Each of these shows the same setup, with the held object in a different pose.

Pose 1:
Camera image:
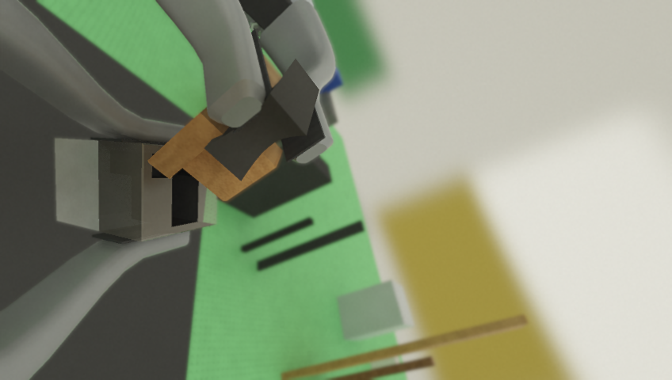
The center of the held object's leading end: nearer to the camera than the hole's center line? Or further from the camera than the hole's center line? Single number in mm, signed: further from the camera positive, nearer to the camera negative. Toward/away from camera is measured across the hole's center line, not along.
-5.2
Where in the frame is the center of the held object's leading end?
[200, 169]
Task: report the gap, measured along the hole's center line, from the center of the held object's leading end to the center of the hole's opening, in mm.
11.0

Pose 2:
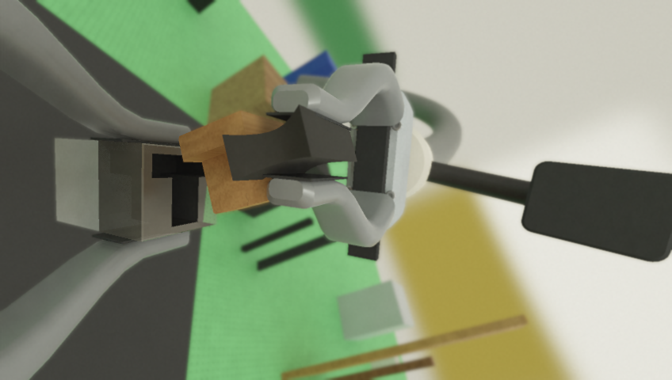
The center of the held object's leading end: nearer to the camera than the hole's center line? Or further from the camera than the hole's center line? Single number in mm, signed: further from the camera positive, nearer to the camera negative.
-2.6
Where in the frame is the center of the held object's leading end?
[217, 177]
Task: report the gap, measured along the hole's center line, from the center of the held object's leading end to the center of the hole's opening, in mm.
15.0

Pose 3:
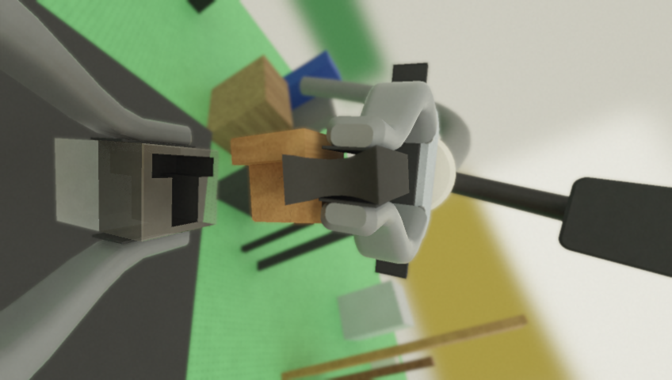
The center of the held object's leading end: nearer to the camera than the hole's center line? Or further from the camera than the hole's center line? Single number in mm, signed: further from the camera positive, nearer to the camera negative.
-1.0
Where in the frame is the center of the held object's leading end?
[260, 181]
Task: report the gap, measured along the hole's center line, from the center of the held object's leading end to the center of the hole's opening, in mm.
29.8

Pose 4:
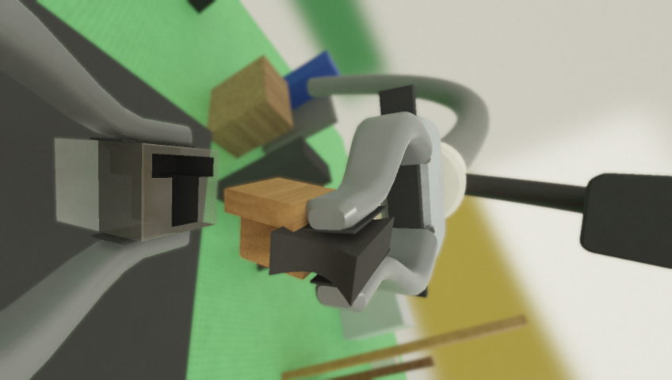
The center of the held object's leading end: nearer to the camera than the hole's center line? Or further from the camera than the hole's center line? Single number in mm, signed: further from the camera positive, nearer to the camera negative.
+2.1
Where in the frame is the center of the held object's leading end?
[251, 217]
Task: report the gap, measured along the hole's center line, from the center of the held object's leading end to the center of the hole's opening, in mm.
26.2

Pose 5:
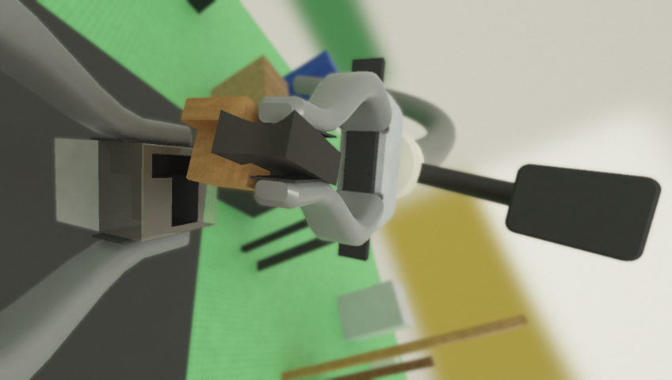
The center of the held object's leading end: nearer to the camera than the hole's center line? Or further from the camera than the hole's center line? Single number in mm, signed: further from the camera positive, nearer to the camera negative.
-1.2
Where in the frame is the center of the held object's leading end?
[205, 148]
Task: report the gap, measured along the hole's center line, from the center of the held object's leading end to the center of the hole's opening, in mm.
8.3

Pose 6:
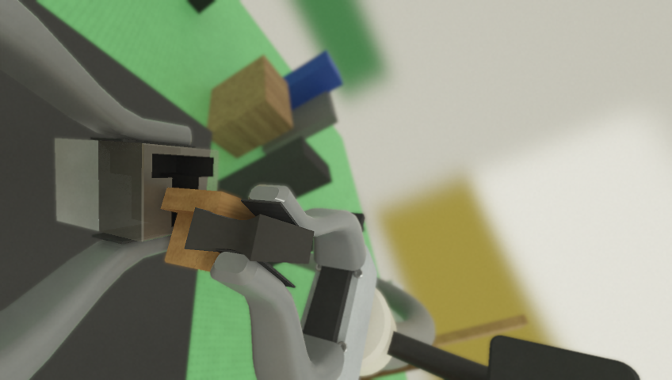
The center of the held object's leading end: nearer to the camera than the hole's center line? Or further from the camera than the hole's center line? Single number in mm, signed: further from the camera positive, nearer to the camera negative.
+2.9
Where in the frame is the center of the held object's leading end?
[185, 228]
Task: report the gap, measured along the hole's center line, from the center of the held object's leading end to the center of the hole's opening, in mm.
0.7
